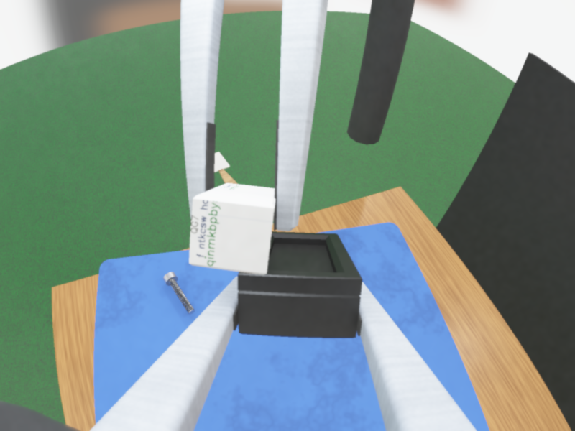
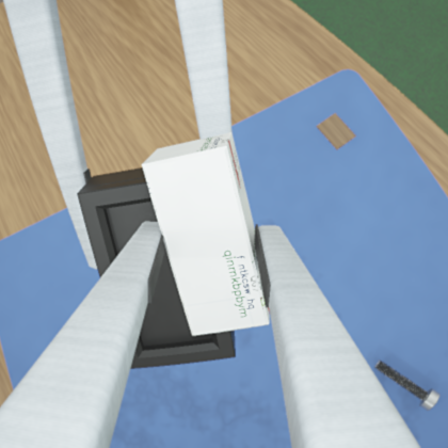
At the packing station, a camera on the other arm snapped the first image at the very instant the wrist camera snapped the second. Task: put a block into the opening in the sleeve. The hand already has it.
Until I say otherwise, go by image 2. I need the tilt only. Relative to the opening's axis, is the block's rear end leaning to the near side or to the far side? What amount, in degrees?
1 deg to the far side
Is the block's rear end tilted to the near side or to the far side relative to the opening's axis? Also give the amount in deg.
1 deg to the far side
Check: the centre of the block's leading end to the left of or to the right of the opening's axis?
right
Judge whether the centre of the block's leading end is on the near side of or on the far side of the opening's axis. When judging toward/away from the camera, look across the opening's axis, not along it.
near side
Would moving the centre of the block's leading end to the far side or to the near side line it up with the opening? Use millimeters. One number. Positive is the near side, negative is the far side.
-28
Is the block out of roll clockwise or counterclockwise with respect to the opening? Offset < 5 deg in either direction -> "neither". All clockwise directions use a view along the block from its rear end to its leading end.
neither
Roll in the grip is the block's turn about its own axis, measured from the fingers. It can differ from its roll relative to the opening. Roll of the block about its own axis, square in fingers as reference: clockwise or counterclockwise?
counterclockwise
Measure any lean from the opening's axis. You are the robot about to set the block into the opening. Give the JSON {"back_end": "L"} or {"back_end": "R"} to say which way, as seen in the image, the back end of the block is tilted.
{"back_end": "L"}
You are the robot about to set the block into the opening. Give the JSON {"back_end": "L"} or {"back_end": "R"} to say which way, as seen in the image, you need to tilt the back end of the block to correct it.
{"back_end": "R"}
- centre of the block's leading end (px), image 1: x=238, y=246
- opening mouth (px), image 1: x=300, y=248
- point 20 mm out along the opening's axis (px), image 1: x=301, y=204
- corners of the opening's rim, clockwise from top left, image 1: x=274, y=233, x=325, y=235, x=338, y=270, x=261, y=267
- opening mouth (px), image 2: x=159, y=283
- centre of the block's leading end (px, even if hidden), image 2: x=215, y=223
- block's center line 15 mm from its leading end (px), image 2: x=210, y=241
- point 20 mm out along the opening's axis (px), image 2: x=152, y=312
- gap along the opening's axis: 5 mm
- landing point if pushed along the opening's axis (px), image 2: x=215, y=217
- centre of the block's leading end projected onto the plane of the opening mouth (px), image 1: x=238, y=259
